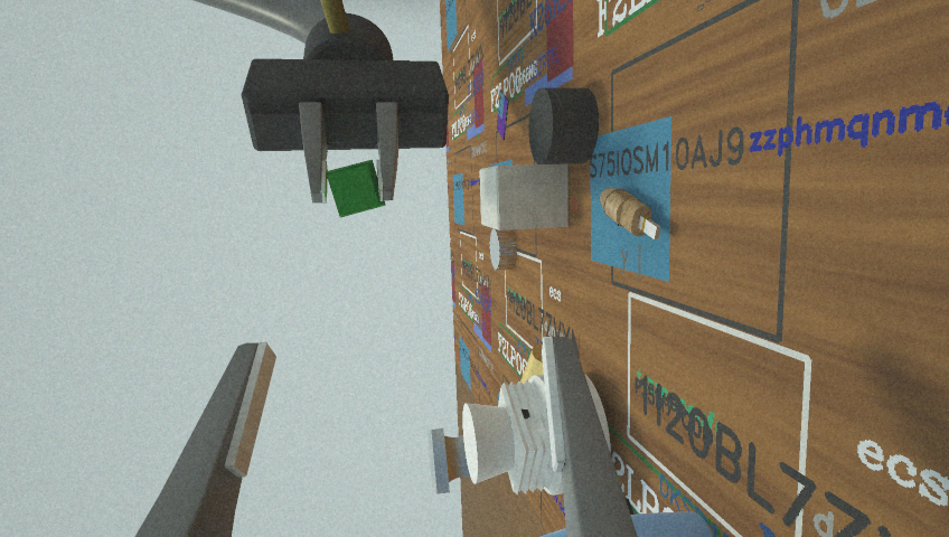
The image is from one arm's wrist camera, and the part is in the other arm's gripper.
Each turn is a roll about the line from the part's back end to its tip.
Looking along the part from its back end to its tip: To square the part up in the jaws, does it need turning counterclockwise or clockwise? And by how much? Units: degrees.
13° counterclockwise
